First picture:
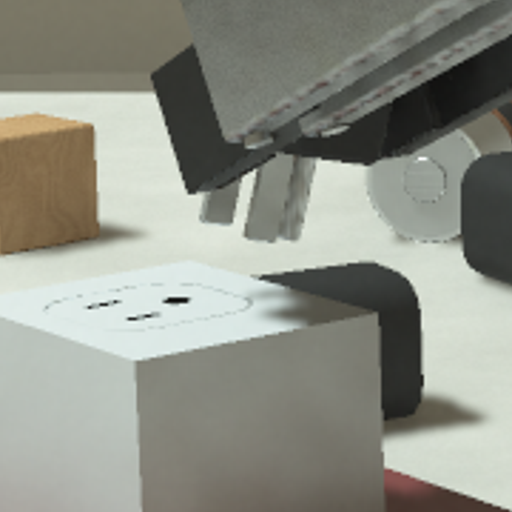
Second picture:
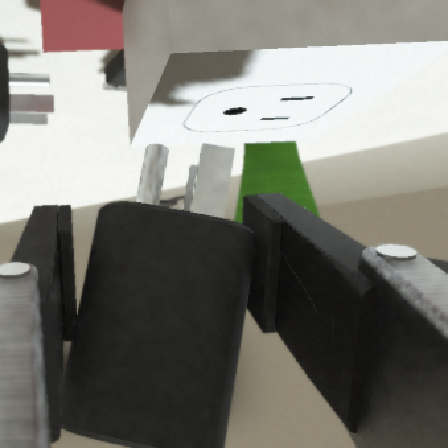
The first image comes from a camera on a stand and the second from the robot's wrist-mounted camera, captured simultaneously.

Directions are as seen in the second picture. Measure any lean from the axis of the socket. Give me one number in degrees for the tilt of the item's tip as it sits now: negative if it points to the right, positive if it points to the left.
-12.7°
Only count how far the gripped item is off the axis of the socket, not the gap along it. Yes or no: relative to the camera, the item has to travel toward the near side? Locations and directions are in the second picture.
No
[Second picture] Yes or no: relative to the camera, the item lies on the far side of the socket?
No
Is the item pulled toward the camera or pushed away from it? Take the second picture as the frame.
pulled
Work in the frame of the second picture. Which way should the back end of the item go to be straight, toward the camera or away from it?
Away from the camera, by 8.3°.
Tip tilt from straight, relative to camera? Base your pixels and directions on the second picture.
8.3° away from the camera.
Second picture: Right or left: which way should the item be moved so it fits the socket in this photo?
right
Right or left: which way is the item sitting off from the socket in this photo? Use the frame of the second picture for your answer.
left
